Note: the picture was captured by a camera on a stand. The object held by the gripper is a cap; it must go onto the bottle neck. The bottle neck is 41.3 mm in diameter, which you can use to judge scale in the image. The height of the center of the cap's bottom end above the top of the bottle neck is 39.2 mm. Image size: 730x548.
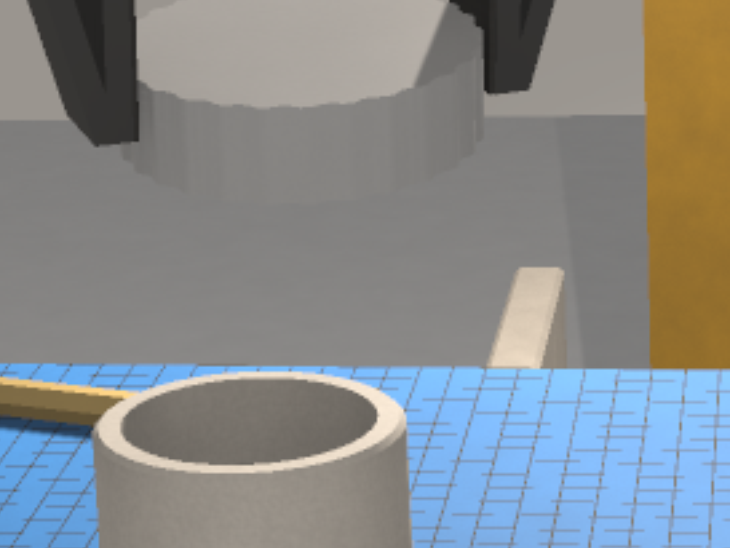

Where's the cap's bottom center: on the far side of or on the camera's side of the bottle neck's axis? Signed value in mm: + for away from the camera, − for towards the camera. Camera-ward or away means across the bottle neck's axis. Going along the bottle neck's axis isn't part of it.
-4
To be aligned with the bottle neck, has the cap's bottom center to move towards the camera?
No
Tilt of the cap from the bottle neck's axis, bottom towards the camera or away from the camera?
Away
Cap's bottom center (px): (301, 132)
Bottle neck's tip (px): (248, 419)
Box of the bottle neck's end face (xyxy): [98, 371, 399, 473]
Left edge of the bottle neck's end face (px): (98, 426)
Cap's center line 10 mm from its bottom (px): (297, 58)
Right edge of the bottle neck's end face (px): (399, 412)
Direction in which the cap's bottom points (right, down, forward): [0.05, 0.93, 0.36]
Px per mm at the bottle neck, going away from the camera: 2.6
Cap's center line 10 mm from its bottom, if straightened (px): (297, 55)
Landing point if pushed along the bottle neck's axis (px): (315, 425)
